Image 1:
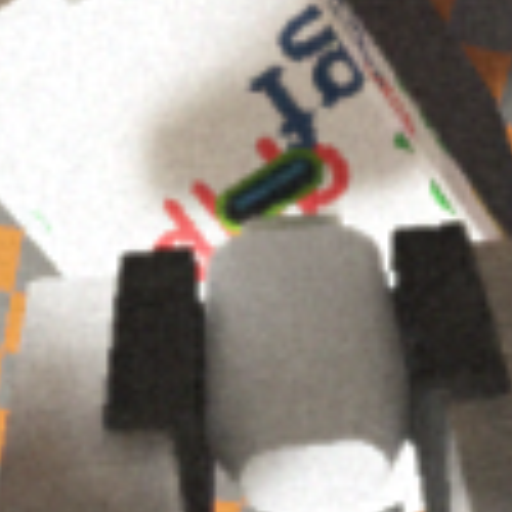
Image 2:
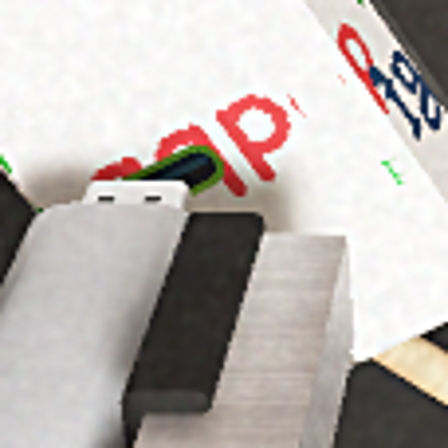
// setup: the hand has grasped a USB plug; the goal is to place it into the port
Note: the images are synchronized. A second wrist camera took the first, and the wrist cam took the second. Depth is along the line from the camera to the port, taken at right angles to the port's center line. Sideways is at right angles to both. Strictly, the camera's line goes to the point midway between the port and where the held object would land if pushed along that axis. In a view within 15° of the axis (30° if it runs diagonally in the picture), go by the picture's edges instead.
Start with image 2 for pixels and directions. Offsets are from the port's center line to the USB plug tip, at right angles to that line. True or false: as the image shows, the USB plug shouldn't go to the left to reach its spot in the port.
True
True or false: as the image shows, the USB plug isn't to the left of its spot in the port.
False
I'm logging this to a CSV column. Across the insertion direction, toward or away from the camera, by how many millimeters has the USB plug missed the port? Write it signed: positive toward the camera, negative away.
0.8
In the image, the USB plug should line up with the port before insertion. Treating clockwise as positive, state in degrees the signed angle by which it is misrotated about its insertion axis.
+29°
